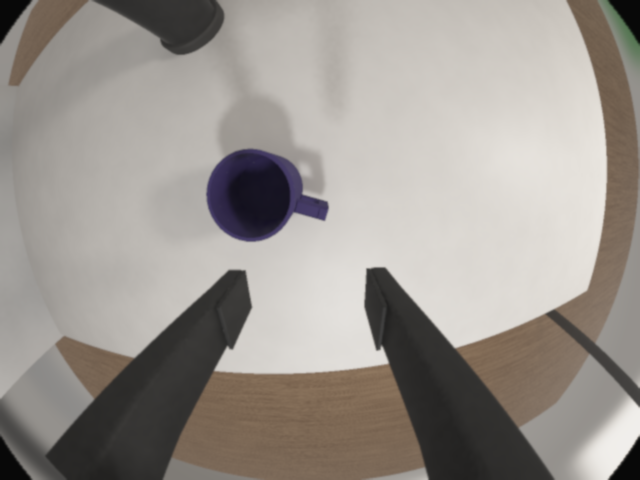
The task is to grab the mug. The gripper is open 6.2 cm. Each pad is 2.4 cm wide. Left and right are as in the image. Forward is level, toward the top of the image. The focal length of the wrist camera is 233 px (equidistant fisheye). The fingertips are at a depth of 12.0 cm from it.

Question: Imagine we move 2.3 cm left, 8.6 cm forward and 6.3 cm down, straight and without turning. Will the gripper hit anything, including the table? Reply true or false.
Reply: false

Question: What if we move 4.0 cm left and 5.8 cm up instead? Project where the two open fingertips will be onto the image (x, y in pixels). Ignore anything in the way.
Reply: [129, 346] and [268, 372]

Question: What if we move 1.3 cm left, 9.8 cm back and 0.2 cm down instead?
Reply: [254, 391] and [333, 394]

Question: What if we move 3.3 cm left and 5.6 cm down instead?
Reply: [230, 252] and [308, 251]

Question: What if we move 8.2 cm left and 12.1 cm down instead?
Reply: [211, 231] and [264, 229]

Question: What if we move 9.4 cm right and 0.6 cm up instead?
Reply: [424, 293] and [506, 283]

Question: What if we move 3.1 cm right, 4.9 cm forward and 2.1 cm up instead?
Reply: [299, 203] and [451, 203]

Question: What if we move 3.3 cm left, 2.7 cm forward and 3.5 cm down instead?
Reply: [215, 226] and [306, 222]

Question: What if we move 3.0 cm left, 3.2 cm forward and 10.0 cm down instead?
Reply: [247, 203] and [313, 200]
